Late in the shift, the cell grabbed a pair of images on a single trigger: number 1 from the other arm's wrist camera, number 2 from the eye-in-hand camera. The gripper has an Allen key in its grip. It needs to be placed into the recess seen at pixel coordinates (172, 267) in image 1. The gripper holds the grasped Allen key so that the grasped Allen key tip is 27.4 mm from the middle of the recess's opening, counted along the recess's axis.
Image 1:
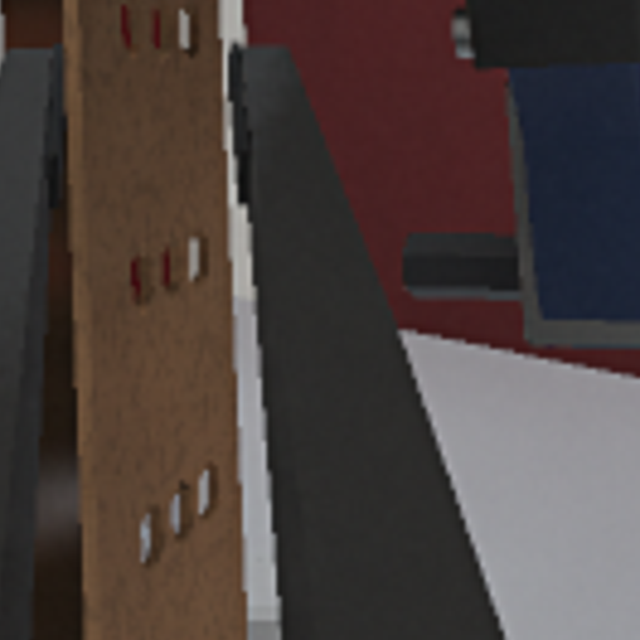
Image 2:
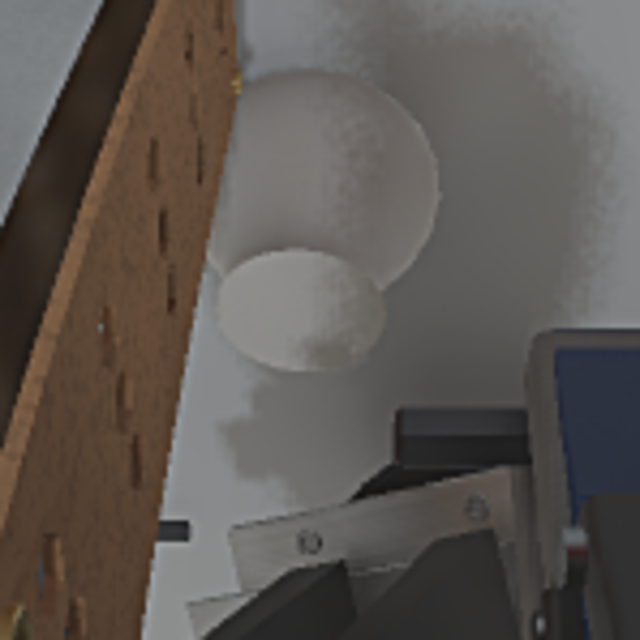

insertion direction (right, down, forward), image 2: [-1.00, -0.02, -0.04]
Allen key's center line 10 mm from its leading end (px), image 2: (493, 437)
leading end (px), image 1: (407, 264)
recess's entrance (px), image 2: (123, 401)

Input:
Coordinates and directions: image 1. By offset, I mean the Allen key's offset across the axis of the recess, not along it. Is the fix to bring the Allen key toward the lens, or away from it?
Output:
Away from the lens, 3.5 mm.

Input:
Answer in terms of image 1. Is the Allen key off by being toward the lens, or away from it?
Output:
Toward the lens, 3.5 mm.
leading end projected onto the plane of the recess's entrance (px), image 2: (127, 428)

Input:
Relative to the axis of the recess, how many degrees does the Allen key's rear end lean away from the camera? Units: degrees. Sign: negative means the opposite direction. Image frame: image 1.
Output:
-2

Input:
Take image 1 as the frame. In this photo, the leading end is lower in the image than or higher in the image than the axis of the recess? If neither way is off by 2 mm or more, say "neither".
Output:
neither
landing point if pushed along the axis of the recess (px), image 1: (162, 264)
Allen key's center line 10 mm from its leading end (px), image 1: (504, 267)

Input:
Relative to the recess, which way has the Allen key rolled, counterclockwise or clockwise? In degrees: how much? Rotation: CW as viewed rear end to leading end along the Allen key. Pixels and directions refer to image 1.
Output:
counterclockwise, 6 deg
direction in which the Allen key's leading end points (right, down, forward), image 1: [-0.92, 0.05, 0.39]
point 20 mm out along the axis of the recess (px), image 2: (321, 408)
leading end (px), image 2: (395, 436)
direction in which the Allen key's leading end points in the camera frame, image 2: [-1.00, -0.03, -0.07]

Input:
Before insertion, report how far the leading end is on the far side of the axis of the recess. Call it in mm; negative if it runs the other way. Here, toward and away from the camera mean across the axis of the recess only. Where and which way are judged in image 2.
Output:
2.1

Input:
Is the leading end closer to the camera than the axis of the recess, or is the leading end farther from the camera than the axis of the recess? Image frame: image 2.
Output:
farther
